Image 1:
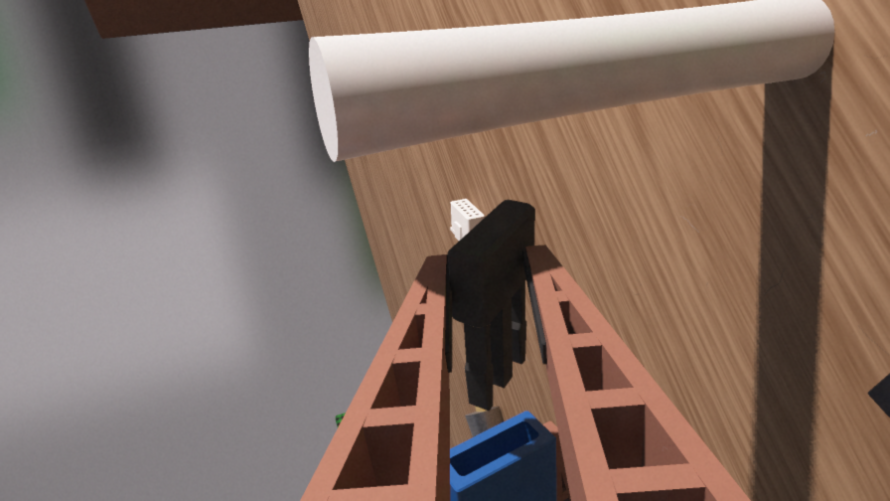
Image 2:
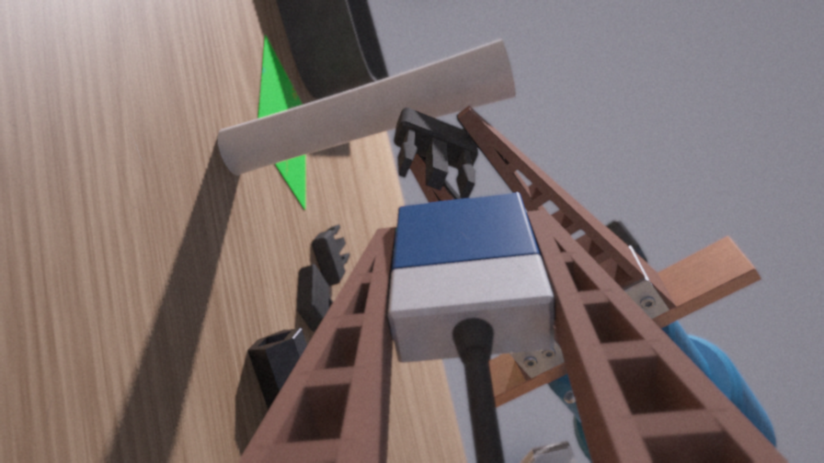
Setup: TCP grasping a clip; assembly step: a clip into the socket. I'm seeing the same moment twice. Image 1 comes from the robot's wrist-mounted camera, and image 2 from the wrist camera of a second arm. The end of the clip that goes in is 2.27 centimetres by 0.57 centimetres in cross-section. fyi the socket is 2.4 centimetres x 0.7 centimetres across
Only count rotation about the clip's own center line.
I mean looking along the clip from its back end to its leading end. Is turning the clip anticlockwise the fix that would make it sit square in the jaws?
Yes
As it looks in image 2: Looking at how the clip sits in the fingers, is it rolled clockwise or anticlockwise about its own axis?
Anticlockwise
